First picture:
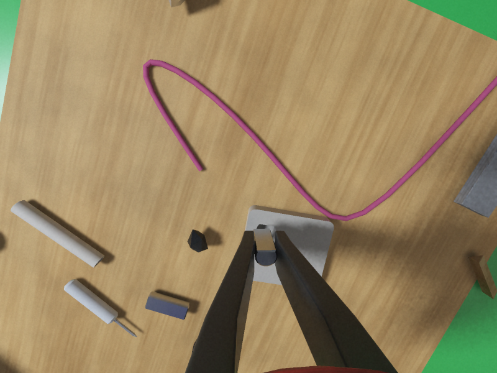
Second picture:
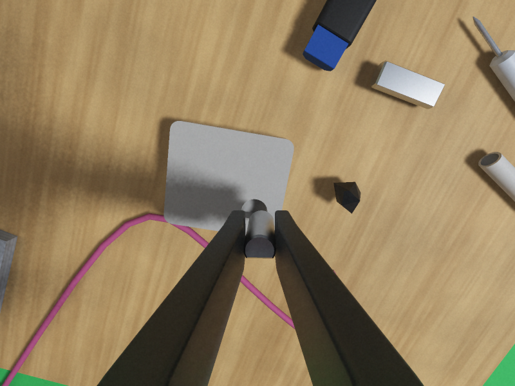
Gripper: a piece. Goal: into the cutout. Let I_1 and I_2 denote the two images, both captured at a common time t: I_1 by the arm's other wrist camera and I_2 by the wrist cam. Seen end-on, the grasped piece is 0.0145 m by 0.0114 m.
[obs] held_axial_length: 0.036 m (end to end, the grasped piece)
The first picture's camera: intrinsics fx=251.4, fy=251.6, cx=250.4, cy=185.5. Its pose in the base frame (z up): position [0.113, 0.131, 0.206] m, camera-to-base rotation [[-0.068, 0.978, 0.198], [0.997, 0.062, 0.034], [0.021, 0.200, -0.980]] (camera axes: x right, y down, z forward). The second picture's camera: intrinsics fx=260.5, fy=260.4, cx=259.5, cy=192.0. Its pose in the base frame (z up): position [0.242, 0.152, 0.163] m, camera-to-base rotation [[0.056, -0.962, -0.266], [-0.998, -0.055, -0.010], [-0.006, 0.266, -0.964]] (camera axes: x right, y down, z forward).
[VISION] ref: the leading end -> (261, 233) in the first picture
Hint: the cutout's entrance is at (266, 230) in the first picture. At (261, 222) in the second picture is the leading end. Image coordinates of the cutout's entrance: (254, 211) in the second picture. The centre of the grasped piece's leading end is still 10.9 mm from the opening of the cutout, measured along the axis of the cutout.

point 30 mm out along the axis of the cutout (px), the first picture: (269, 246)
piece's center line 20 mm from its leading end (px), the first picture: (264, 245)
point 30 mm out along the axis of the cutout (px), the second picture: (252, 231)
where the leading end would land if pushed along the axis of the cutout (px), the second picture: (261, 215)
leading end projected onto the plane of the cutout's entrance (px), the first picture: (260, 228)

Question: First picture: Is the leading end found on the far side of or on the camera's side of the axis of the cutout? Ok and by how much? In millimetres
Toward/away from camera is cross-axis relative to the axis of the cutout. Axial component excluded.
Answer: 3 mm to the camera's side

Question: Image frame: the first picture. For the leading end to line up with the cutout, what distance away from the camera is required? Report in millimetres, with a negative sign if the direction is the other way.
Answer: 3

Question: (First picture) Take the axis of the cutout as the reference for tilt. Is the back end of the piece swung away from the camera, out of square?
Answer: Yes

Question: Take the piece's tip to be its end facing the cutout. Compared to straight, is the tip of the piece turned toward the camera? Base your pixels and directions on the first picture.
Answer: Yes

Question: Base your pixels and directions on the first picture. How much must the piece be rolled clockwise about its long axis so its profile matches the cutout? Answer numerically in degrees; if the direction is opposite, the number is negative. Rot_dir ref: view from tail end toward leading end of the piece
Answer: 10

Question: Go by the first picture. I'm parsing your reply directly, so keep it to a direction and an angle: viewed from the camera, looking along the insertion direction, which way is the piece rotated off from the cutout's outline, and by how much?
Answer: counterclockwise 10°

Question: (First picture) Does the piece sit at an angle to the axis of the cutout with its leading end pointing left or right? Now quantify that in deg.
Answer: 1° left

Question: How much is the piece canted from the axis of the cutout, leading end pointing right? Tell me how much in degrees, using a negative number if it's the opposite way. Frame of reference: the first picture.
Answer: -1

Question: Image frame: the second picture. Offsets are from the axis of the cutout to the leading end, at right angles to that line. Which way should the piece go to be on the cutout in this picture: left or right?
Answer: left

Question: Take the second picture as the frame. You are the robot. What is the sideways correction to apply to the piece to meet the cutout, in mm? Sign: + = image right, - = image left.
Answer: -4 mm
